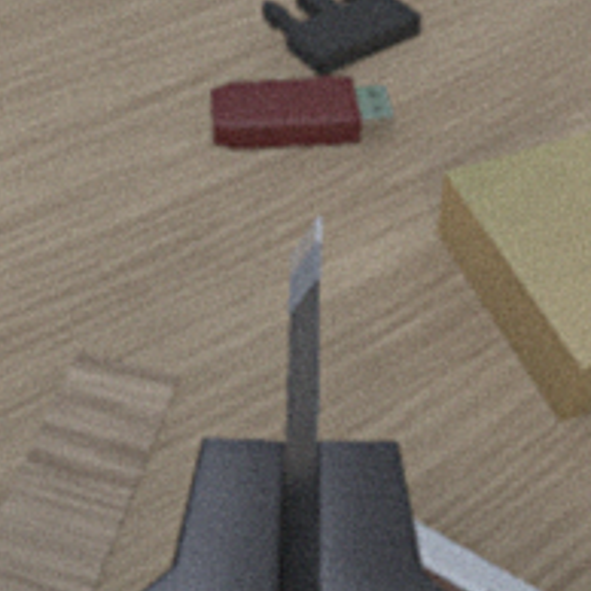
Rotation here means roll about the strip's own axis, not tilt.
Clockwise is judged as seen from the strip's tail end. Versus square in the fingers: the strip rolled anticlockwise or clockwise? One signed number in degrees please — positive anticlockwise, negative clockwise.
-23
